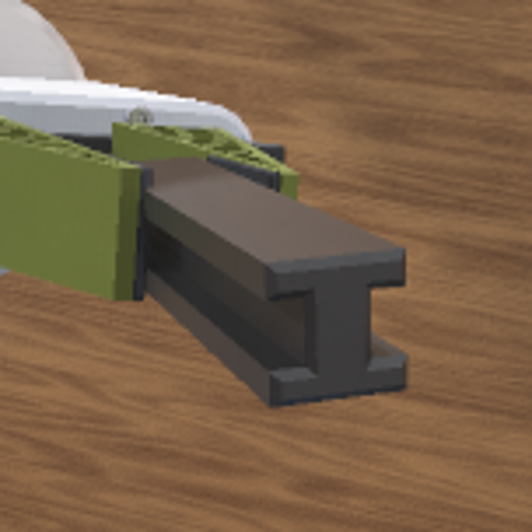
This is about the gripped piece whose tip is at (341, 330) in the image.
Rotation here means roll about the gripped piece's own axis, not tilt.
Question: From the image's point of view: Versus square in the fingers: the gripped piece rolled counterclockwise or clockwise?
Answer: Counterclockwise

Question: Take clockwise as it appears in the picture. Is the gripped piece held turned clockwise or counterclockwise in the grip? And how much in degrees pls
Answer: 7.9° counterclockwise

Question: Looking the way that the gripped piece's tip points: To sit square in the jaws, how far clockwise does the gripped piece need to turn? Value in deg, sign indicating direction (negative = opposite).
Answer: -7.9
